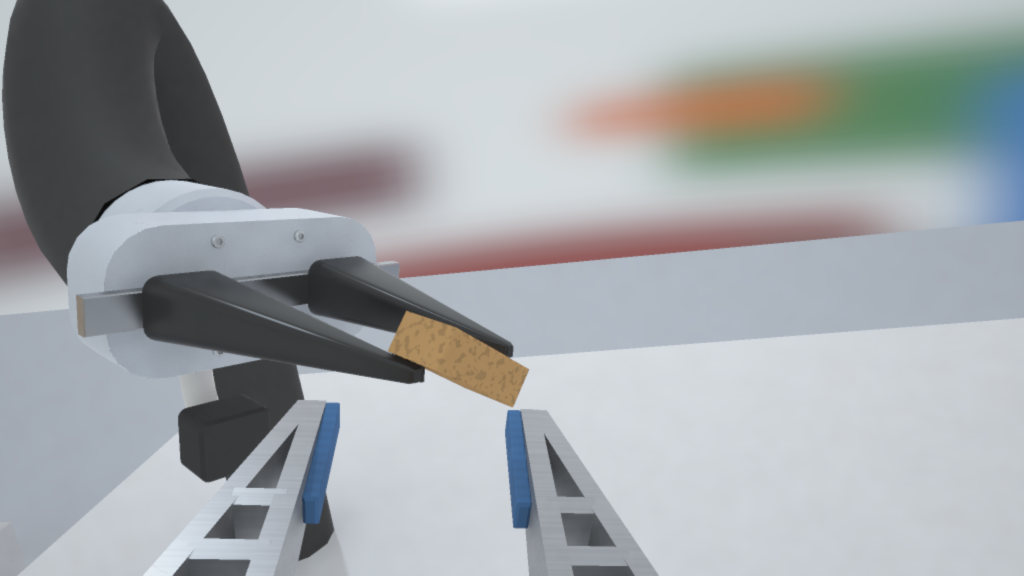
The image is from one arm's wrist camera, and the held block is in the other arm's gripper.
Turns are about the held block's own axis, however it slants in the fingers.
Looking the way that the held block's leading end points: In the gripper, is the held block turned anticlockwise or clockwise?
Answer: anticlockwise
